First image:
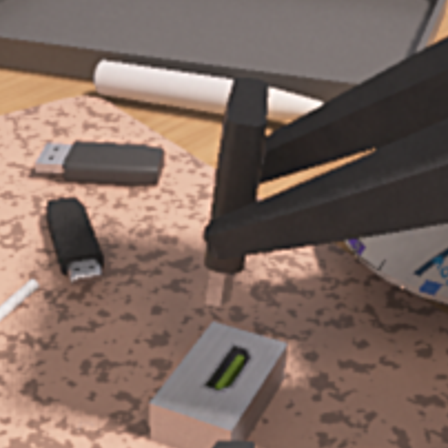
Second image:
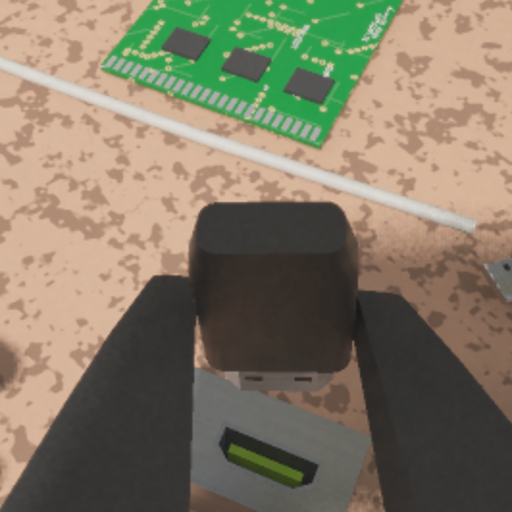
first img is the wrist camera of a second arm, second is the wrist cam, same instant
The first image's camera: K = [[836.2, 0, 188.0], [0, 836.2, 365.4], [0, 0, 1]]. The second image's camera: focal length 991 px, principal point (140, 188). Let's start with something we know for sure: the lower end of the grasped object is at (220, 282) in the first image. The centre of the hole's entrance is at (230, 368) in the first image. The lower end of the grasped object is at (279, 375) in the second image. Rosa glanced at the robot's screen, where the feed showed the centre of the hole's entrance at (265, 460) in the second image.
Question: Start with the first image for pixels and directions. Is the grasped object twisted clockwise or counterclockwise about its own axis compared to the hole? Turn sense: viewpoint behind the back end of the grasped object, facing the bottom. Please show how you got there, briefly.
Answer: Across its bottom, its midline runs from (208, 280) to (232, 284)
Matched to the hole, that would run from (209, 278) to (231, 286)
So it's rolled about 20° counterclockwise
Answer: Counterclockwise

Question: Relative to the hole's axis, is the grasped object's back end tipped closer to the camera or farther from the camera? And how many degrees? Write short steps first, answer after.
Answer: If it were straight, the grasped object would be seen about 56° from end-on
It's seen about 50° from end-on
Its back end leans 56 - 50 = 6° closer to the camera, so its bottom points farther from the camera
Answer: Closer, 6°

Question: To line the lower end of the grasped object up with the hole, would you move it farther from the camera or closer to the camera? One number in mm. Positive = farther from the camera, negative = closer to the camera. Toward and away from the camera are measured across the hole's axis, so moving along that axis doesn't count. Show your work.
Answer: The first image: bottom at (220, 282), hole at (230, 368)
The second image: bottom at (279, 375), hole at (265, 460)
Let g be the gap along the axis, d the offset away from the first image's camera, and s the offset to the right in the first image
s ≈ -2.4 mm
In the first image it looks 16.2 mm out along the axis: 0.76 g + 0.65 d + 0.01 s = 16.2
In the second image it looks 0.0 mm across the axis (right is positive): 0.98 d + 0.19 s = 0.0
Solving: g = 20.9 mm, d = 0.5 mm
Answer: -0.5

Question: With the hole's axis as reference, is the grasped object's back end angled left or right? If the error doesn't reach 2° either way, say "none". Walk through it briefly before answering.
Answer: Bottom at (220, 282)
30 mm back along its center line: (242, 142)
If it were straight, that would be at (224, 131)
The difference has a component of 18.1 px right
At about 6.12 px/mm, that's 18.1 / 6.12 = 3.0 mm
Its back end leans asin(3.0 / 30) = 6° that way, so its bottom points left
Answer: Right
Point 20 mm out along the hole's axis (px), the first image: (233, 287)
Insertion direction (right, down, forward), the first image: [0.00, 0.77, 0.64]
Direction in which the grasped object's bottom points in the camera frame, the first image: [-0.09, 0.69, 0.72]
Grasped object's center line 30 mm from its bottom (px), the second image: (272, 263)
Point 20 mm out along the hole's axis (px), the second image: (276, 395)
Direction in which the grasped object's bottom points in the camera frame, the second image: [0.14, 0.55, 0.82]
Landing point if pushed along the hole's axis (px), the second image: (268, 444)
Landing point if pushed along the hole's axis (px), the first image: (218, 366)

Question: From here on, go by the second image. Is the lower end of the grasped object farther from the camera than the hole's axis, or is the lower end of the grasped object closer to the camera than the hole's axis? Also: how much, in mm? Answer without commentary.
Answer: Farther, 2.5 mm

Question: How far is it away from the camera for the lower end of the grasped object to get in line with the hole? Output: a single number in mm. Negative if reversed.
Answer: -2.5
